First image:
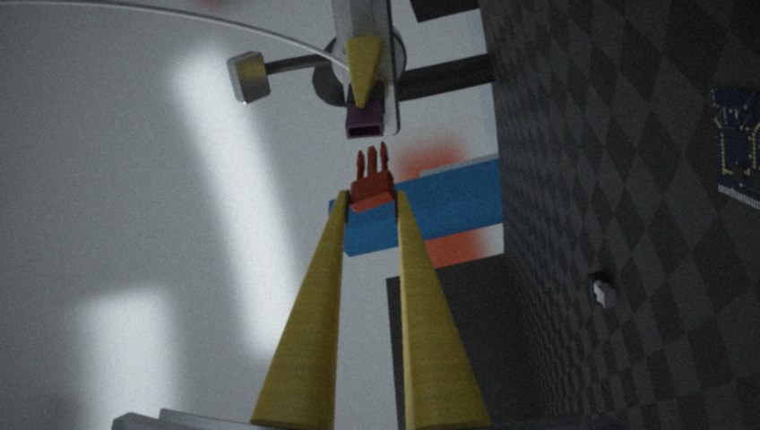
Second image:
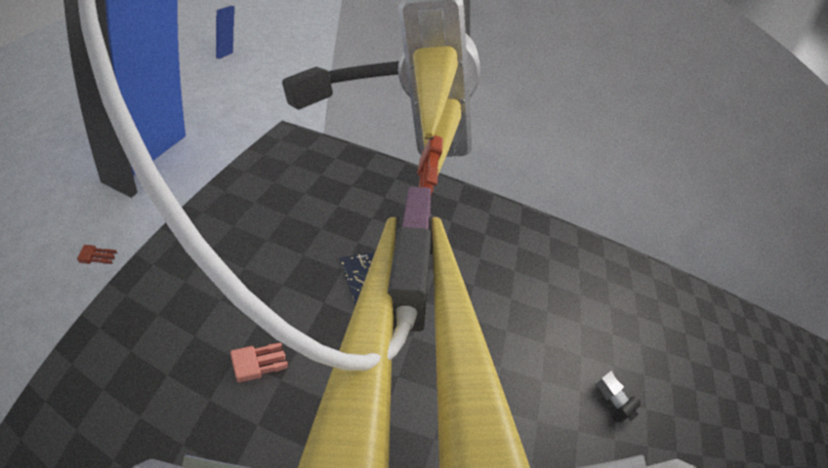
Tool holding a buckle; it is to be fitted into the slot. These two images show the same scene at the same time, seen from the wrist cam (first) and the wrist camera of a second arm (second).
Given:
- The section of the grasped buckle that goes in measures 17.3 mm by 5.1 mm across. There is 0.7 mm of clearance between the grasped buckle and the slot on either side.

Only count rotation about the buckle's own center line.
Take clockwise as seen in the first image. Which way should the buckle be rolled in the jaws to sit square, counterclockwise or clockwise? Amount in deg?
27° clockwise
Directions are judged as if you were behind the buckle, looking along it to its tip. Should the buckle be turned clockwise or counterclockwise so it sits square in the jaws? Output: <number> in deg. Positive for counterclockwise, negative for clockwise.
-27
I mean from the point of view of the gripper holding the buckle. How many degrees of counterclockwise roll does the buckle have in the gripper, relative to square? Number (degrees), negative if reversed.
27
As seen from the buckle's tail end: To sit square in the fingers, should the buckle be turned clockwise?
Yes
